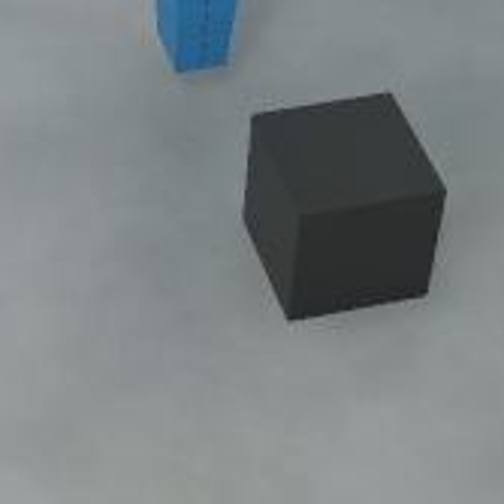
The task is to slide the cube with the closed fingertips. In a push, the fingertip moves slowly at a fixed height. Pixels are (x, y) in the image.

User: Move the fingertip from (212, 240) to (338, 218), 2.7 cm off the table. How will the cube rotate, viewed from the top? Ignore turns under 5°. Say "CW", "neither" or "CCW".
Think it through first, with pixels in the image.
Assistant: In the image, it goes mostly right.
The center of mass is at (339, 205). Projected to the push's height, it's at (344, 173).
The push's line passes below the center of mass.
Pushing right, below the center of mass, turns it counterclockwise.
Answer: CCW
